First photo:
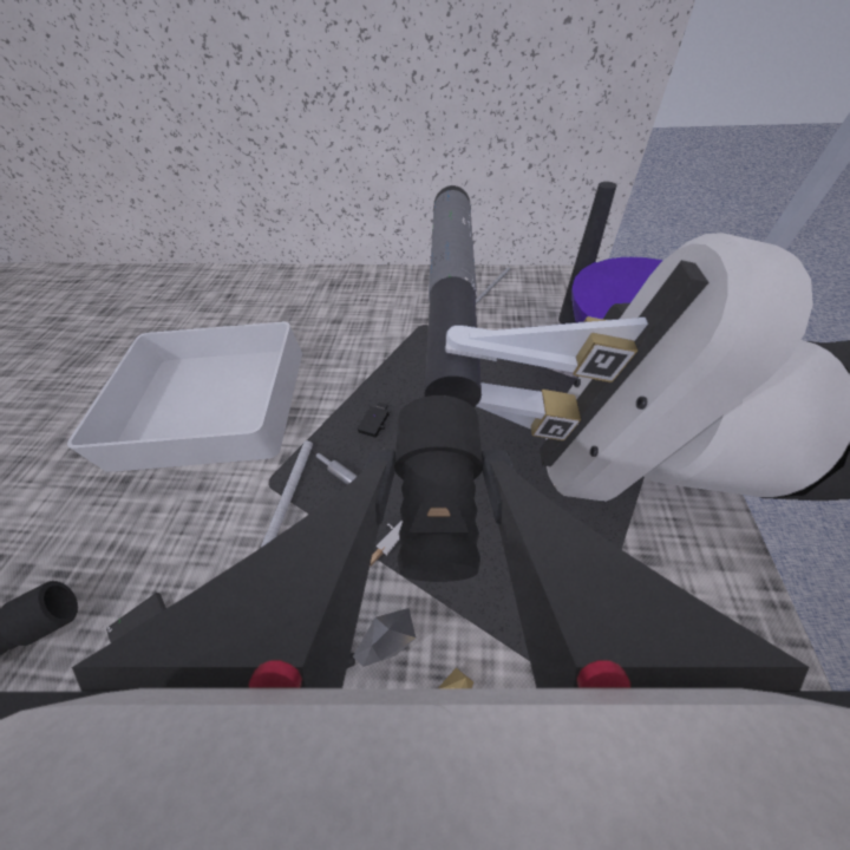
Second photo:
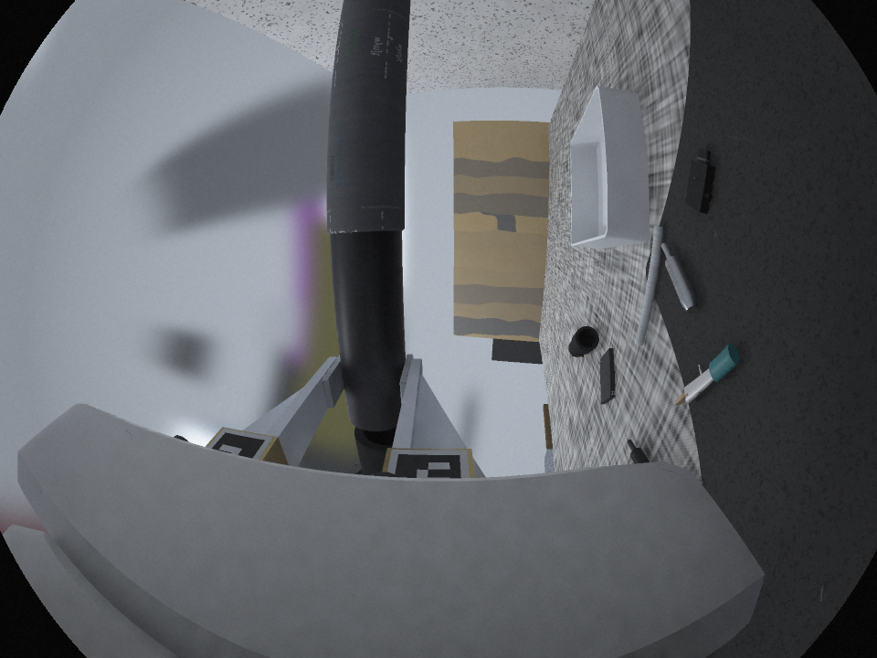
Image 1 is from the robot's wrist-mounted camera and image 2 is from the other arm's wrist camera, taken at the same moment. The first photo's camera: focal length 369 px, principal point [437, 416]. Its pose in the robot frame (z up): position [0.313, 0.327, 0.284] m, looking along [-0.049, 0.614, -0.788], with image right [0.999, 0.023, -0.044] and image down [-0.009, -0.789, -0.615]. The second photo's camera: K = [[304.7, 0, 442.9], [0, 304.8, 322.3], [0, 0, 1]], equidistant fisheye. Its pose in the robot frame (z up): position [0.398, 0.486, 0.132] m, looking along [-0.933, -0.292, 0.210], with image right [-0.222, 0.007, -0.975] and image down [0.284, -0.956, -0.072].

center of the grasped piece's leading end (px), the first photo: [438, 420]
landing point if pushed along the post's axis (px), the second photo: [389, 406]
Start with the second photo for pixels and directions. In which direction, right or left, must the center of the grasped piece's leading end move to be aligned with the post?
left
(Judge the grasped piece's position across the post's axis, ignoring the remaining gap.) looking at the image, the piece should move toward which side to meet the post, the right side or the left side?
the left side
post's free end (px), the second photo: [378, 413]
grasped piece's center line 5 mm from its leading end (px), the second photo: [392, 437]
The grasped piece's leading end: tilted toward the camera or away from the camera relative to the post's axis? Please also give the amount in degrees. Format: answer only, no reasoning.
away, 2 deg
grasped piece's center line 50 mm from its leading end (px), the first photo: [438, 557]
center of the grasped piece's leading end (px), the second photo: [391, 427]
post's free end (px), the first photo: [453, 395]
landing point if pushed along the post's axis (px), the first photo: [438, 399]
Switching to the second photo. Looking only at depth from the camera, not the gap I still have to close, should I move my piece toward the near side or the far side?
Toward the near side.
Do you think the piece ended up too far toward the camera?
No
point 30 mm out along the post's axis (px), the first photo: [453, 463]
